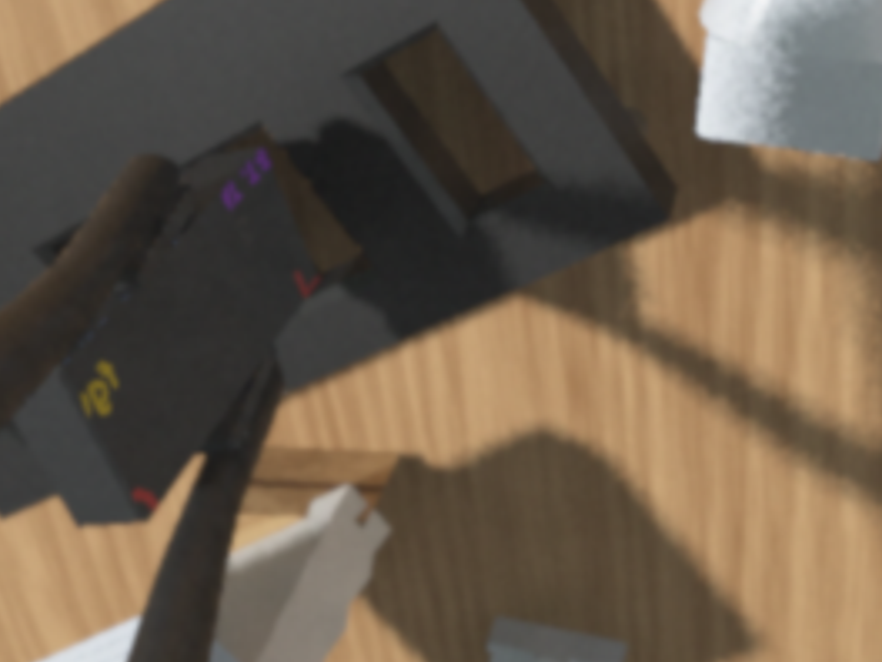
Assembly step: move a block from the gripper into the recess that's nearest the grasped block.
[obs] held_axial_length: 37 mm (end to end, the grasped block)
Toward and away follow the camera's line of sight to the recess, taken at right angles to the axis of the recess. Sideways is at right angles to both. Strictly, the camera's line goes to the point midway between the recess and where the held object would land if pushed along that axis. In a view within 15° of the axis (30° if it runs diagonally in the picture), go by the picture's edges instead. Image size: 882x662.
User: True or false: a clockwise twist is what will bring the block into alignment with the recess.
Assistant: False

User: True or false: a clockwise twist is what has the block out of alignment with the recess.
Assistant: True

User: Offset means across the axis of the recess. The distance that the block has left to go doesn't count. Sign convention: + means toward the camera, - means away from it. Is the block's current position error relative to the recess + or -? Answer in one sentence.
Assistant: The error is +.

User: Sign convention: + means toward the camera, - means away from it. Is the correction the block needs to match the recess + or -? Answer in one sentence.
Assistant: The correction is -.

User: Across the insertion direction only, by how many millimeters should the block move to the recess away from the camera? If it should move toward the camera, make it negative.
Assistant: +3 mm
